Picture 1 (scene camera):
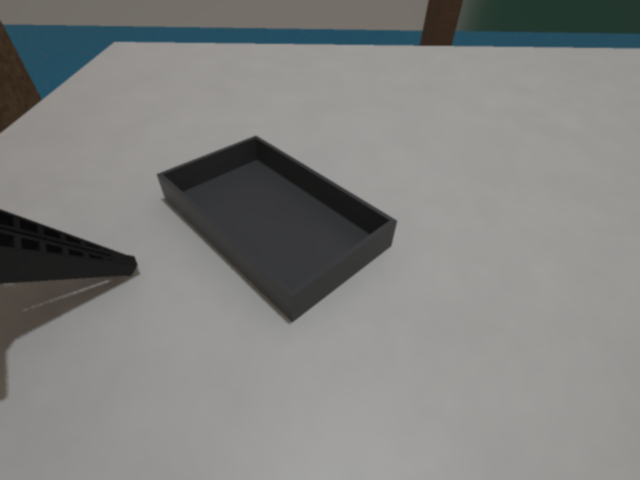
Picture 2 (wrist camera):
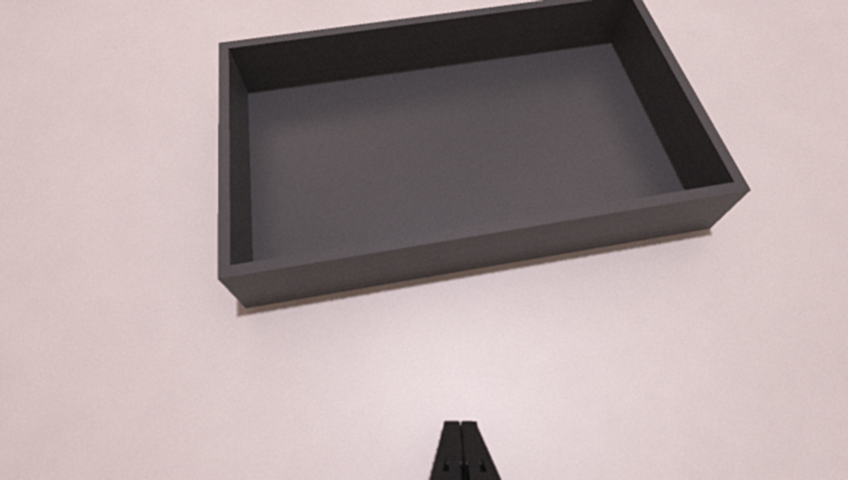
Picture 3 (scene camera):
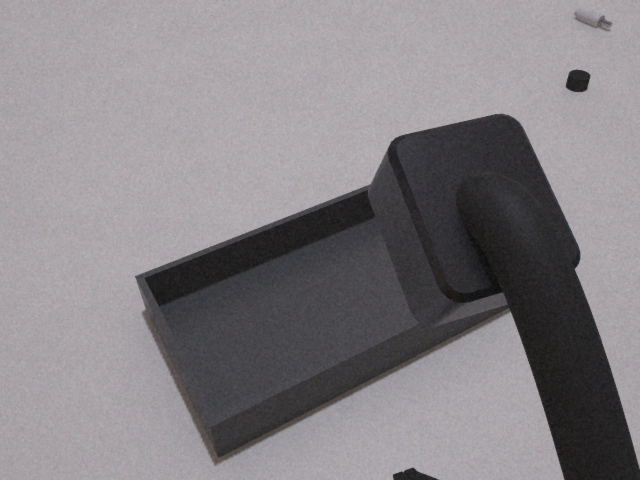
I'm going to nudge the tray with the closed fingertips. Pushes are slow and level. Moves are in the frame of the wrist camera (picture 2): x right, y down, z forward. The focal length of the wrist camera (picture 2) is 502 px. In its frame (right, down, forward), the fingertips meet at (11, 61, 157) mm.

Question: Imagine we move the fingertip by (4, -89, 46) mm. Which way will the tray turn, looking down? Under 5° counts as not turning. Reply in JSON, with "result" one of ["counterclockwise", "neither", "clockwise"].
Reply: {"result": "neither"}

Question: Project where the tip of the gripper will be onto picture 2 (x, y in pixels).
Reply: (461, 168)

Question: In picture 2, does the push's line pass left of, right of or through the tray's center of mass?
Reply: Through it

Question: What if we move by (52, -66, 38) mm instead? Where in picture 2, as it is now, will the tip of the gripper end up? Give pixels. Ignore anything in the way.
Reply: (586, 226)

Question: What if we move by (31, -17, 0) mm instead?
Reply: (559, 378)

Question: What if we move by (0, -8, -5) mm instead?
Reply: (461, 413)
